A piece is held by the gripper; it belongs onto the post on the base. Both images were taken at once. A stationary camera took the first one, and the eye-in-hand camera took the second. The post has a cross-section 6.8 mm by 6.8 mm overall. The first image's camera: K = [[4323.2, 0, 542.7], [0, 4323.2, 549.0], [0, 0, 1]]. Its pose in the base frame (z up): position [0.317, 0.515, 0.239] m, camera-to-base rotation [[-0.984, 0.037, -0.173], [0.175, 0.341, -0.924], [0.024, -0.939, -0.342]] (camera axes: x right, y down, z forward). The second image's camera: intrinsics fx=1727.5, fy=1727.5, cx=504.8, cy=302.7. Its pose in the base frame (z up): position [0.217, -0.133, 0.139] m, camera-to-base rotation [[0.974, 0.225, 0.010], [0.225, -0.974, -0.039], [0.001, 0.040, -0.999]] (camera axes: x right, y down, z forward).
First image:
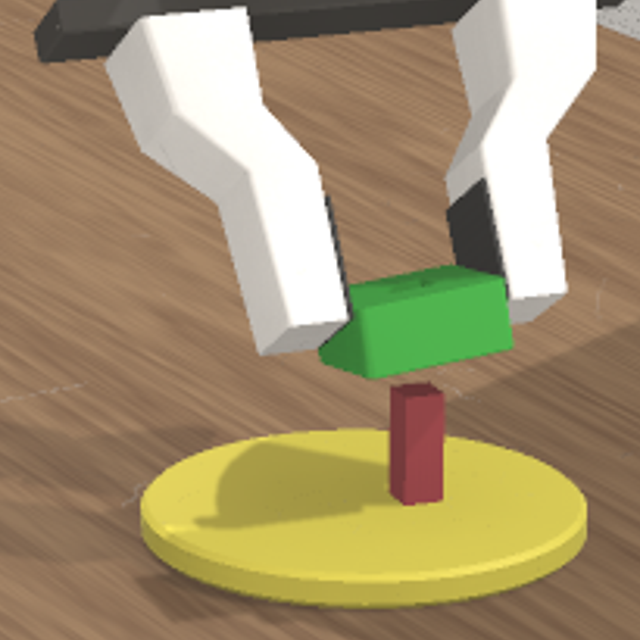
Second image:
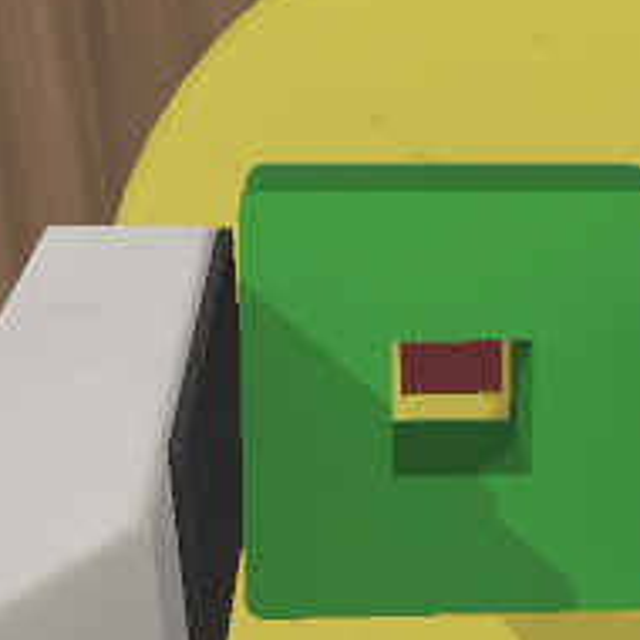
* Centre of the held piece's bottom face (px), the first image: (416, 356)
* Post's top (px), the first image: (417, 389)
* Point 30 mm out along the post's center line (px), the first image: (420, 209)
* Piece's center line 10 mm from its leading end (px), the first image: (406, 295)
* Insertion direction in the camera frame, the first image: [-0.02, 0.94, 0.34]
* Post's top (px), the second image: (450, 343)
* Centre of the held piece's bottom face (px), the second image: (447, 358)
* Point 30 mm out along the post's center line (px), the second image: (431, 381)
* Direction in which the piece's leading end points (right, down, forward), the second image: [-0.11, -0.22, 0.97]
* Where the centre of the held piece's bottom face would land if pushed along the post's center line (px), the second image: (450, 353)
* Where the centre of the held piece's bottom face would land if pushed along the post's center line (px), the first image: (415, 388)
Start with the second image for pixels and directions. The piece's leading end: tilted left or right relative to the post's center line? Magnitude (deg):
Left, 6°
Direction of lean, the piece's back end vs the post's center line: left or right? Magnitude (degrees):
Right, 6°
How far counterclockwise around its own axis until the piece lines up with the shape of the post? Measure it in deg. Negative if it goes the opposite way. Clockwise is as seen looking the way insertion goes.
2
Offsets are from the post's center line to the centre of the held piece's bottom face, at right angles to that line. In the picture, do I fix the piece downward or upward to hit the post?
Fix it upward in the picture.
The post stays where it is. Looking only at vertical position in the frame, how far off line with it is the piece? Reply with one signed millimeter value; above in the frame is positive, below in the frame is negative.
-0.6 mm
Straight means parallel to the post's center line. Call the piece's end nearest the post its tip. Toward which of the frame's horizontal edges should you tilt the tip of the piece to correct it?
Toward the bottom edge
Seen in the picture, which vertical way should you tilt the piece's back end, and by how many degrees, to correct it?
Up, 10°
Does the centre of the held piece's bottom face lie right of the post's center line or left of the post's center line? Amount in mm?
0.0 mm
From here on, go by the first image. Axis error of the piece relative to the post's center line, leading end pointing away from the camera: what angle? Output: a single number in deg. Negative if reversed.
-7
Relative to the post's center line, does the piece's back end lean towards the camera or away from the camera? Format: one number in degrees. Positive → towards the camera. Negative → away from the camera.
-7
